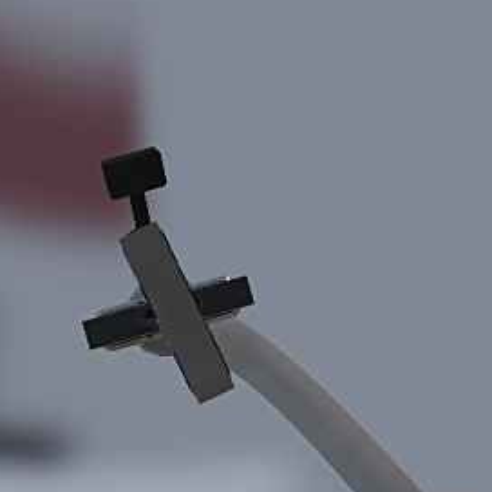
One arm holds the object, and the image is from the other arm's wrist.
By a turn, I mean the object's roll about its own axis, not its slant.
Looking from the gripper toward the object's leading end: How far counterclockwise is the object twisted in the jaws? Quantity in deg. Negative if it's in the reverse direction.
-11
